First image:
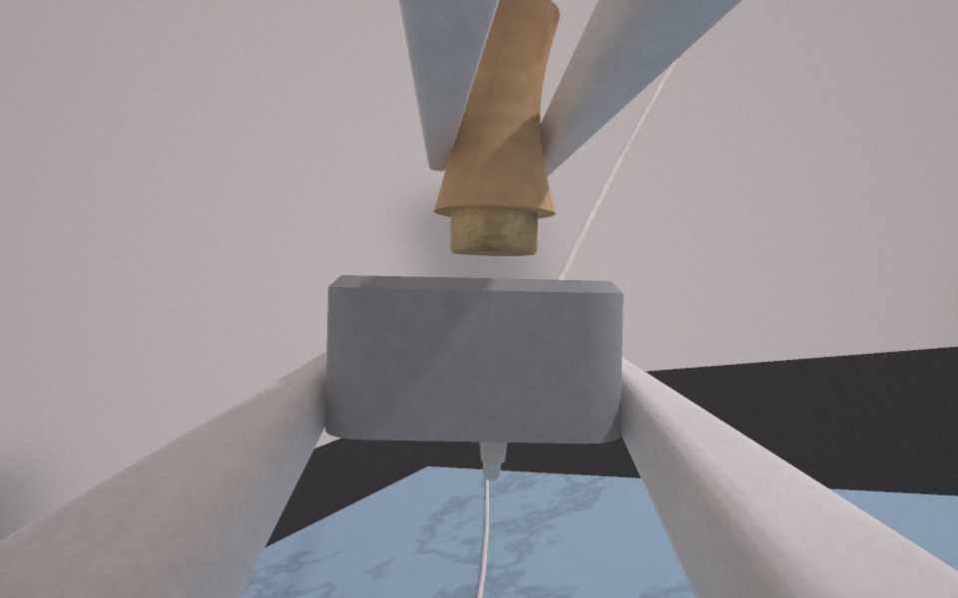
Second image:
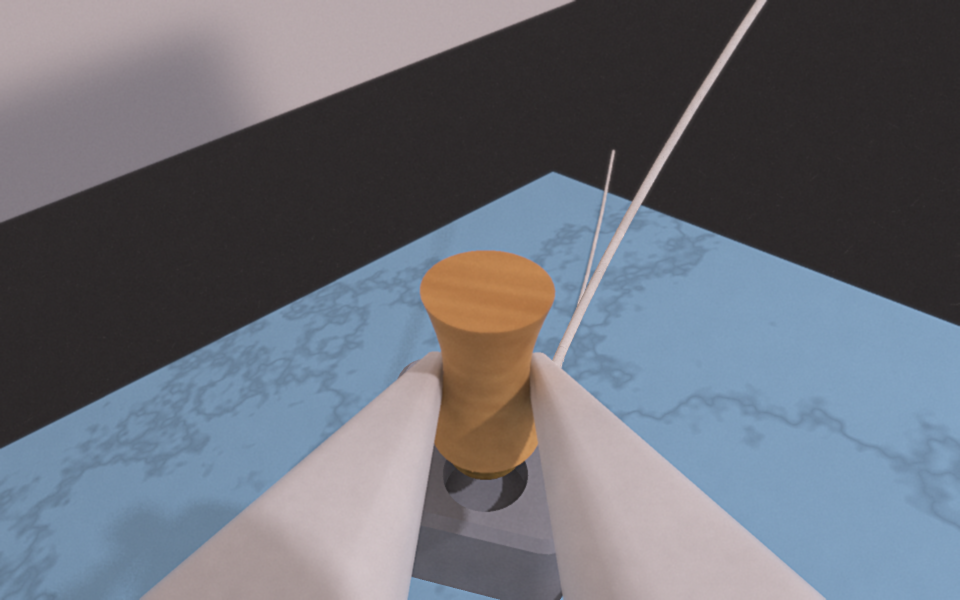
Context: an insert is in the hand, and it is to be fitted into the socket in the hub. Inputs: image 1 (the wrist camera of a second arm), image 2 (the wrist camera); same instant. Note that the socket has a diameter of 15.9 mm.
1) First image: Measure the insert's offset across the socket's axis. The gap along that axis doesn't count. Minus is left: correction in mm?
1 mm

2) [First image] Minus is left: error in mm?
-1 mm

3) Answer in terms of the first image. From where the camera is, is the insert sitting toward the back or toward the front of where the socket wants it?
back
